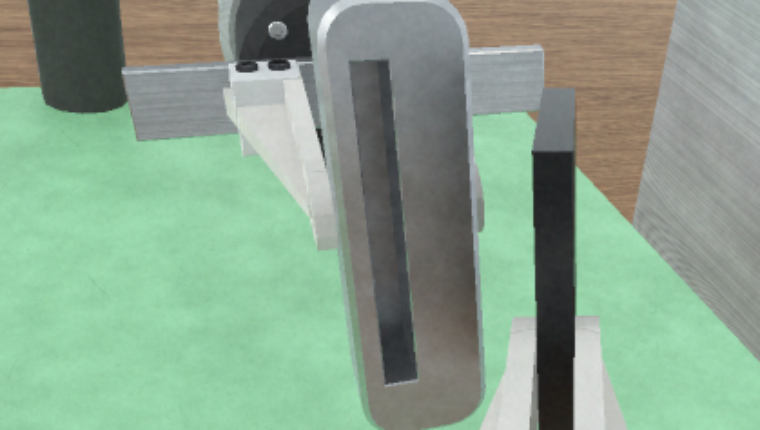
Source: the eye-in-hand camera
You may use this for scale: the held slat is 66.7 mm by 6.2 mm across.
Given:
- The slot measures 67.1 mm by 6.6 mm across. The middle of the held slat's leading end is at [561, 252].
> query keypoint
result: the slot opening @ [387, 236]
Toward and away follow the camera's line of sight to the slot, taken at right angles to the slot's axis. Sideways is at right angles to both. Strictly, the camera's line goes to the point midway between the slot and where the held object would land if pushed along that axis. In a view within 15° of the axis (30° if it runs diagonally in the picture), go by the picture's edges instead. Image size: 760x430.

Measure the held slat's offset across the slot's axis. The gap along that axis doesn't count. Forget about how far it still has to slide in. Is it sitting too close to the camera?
No
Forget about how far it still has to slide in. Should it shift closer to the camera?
Yes
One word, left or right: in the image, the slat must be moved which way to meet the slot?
left
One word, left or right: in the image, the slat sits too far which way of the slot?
right
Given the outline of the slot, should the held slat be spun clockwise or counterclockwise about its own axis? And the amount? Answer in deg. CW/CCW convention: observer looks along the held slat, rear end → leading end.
0°
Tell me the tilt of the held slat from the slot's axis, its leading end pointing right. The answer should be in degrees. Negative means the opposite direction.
15
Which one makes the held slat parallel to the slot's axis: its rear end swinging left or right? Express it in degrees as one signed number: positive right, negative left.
15
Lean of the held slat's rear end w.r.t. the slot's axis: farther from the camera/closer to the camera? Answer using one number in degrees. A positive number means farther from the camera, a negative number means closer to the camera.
-11
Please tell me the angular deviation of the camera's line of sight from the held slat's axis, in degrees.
21
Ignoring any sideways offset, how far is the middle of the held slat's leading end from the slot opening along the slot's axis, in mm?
3.5 mm
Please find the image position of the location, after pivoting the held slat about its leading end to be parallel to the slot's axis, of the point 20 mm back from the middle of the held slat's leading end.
[592, 296]
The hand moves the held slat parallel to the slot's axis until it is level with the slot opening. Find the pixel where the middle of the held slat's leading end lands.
[556, 245]
